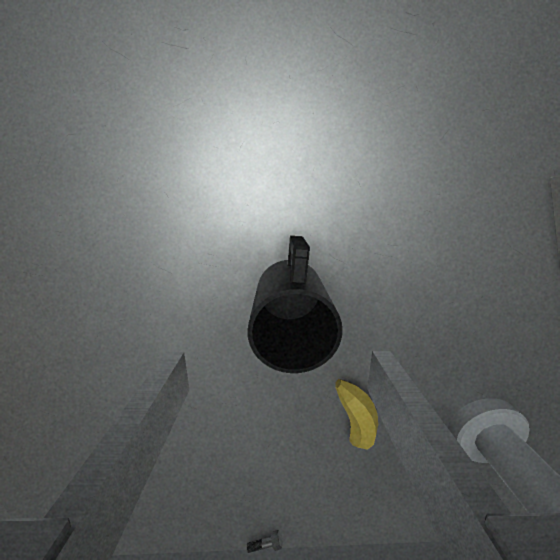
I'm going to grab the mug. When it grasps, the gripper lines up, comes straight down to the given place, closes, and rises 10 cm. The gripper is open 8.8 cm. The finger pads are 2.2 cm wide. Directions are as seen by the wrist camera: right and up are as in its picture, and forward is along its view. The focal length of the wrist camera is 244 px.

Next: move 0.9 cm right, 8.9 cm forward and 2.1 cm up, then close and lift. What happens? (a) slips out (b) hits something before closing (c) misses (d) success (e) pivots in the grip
d
